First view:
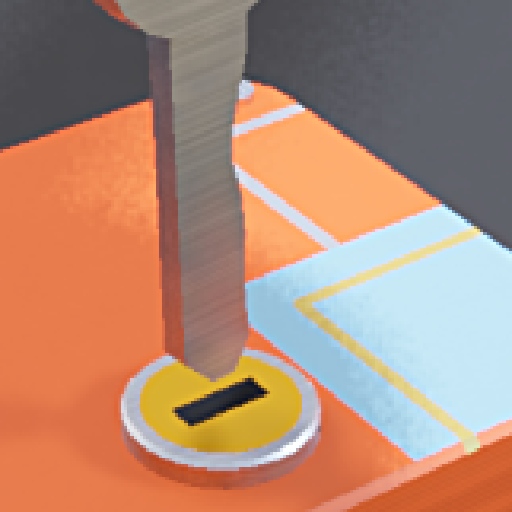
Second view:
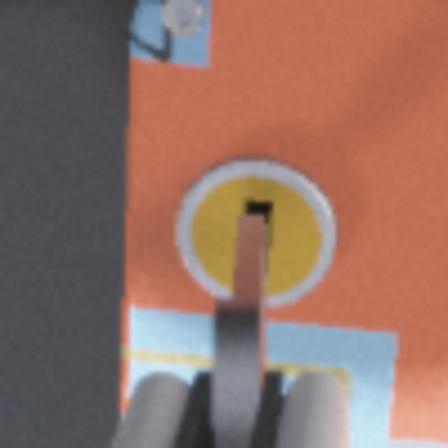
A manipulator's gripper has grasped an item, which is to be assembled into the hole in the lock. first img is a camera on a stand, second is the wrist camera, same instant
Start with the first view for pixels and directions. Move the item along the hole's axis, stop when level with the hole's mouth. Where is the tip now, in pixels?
(213, 405)
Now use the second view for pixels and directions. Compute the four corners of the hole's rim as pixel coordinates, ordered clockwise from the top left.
(244, 199), (272, 202), (268, 275), (240, 272)
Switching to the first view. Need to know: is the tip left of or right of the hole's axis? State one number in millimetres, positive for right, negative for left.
-0.7
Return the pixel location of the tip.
(213, 370)
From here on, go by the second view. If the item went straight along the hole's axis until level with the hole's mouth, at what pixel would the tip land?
(257, 230)
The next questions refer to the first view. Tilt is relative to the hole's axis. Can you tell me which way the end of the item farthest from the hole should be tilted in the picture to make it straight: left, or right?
Right
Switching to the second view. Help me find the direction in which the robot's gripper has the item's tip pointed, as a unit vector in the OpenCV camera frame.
[-0.18, -0.44, 0.88]
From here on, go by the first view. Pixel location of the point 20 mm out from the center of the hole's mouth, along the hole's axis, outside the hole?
(222, 209)
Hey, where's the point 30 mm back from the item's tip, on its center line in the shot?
(199, 58)
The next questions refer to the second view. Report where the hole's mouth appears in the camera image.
(256, 237)
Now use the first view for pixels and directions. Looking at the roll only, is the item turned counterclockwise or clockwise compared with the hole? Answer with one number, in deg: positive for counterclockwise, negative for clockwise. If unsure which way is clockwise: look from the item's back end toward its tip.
6
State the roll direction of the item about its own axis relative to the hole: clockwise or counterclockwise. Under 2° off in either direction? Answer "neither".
counterclockwise
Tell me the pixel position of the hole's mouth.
(220, 402)
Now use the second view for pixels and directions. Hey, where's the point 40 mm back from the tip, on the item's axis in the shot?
(245, 404)
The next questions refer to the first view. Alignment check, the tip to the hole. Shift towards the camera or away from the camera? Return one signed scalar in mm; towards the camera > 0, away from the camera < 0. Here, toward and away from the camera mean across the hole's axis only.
-0.5
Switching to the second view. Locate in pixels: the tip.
(253, 242)
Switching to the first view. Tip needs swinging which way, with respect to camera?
Away from the camera.
